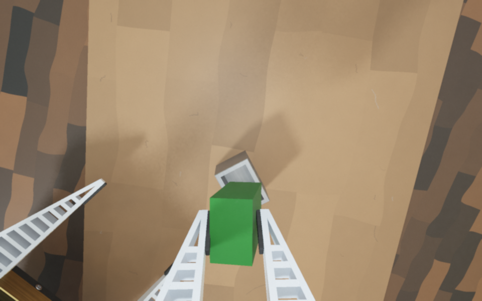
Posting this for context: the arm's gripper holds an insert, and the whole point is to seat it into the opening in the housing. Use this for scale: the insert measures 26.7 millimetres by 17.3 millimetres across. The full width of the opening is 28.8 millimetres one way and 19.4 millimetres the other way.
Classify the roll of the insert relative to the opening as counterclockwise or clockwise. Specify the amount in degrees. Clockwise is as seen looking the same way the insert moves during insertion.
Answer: clockwise, 27°
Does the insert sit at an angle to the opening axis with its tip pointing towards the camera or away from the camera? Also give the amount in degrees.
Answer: away, 11°
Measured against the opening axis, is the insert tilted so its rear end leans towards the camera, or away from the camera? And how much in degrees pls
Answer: towards, 11°
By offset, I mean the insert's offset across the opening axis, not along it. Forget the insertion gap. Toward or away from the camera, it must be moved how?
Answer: Away from the camera
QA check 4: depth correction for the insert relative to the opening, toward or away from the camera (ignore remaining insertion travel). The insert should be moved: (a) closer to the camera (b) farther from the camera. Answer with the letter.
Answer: b
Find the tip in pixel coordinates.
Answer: x=245, y=206
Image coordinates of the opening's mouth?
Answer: x=242, y=188
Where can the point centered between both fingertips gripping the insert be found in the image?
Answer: x=234, y=212
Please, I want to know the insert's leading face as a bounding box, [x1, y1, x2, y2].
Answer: [229, 181, 261, 231]
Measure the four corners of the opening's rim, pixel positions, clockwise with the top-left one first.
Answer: x=220, y=177, x=245, y=164, x=264, y=199, x=239, y=211
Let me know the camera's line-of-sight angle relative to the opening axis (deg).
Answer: 20°
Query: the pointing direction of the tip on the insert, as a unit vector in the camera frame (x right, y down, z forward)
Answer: [0.15, -0.05, 0.99]
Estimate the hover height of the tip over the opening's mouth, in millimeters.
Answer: 43 mm
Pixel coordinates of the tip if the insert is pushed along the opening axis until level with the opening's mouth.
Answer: x=241, y=181
